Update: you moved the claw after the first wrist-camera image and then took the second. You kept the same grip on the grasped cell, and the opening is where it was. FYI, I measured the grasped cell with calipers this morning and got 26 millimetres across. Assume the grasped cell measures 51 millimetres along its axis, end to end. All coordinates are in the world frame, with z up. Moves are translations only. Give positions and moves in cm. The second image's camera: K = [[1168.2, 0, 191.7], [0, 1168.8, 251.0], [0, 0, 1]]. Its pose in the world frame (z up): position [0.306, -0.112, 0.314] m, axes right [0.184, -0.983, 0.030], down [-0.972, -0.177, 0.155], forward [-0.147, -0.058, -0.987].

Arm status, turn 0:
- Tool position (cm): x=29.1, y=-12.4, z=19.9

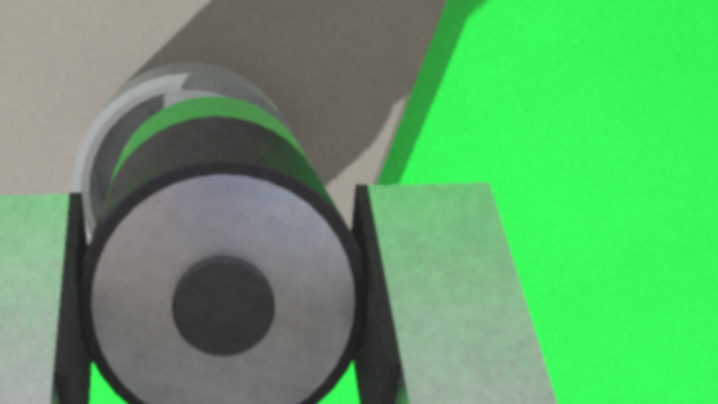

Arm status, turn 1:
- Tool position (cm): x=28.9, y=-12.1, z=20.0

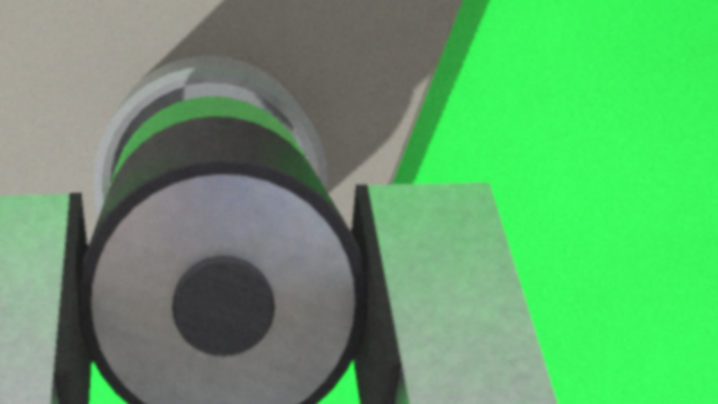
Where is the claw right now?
x=28.9, y=-12.1, z=20.0

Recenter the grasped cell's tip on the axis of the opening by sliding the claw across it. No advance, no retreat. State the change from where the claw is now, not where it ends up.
x=0.0, y=0.0, z=0.0
